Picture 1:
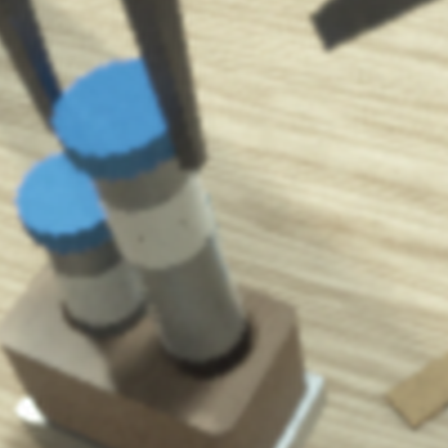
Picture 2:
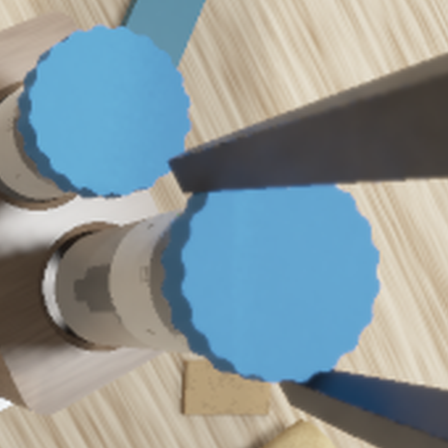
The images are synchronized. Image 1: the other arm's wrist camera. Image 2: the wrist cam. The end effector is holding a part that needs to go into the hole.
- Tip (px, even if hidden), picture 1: (202, 324)
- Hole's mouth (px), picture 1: (208, 337)
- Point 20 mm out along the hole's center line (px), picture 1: (197, 297)
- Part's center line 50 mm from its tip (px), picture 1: (160, 217)
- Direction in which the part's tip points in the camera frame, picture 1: [0.05, 0.63, 0.77]
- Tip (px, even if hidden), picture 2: (108, 288)
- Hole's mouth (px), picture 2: (100, 286)
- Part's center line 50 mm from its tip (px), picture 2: (184, 281)
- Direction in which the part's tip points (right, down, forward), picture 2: [-0.40, 0.07, 0.91]
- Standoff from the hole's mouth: 7.8 mm
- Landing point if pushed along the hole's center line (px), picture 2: (97, 288)
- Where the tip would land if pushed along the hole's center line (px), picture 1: (206, 339)

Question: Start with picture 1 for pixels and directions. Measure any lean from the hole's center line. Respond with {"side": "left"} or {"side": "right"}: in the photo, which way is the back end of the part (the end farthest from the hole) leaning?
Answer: {"side": "left"}

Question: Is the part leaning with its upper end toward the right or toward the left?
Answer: Its upper end is leaning toward the left.

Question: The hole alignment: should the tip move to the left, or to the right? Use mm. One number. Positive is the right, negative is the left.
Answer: +0.7

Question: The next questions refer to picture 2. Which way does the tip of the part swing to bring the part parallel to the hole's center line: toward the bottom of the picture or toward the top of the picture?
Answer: Up
